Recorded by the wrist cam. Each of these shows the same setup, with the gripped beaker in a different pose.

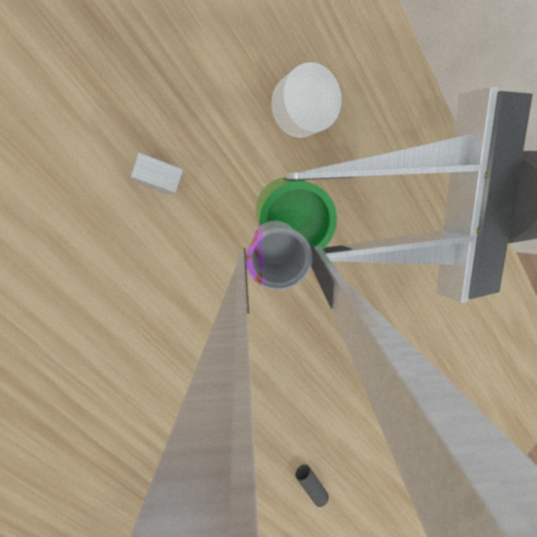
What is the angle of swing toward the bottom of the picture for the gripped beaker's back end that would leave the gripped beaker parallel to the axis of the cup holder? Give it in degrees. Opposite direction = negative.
-5.3
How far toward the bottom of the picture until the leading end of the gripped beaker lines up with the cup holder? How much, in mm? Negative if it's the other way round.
-10

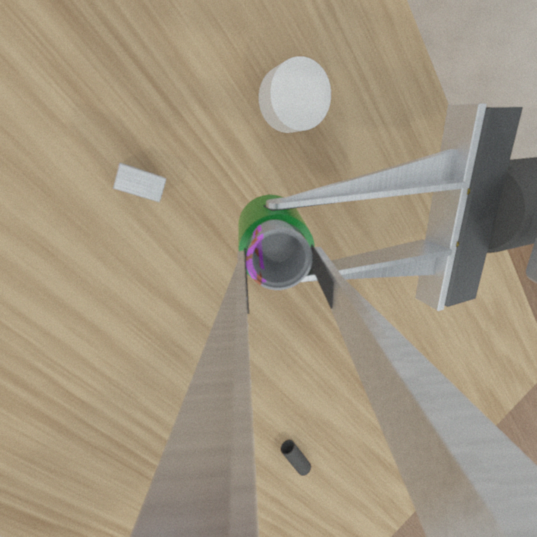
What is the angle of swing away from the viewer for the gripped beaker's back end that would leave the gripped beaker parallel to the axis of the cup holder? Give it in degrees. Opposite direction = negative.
0.0
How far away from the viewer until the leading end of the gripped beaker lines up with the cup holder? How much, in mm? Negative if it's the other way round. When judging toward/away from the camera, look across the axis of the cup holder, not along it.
6

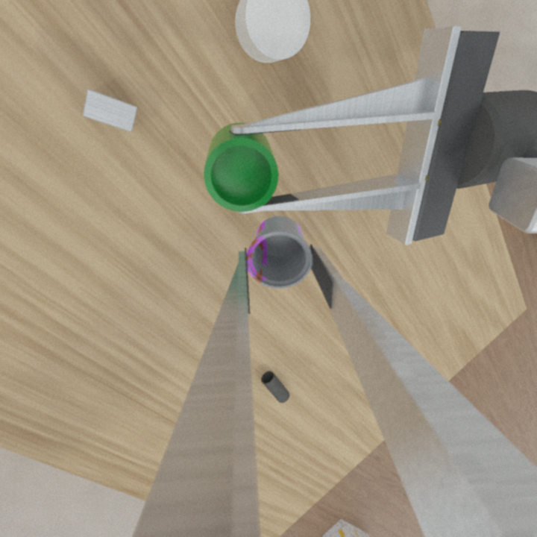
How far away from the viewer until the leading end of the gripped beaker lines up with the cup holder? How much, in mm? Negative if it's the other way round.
-24
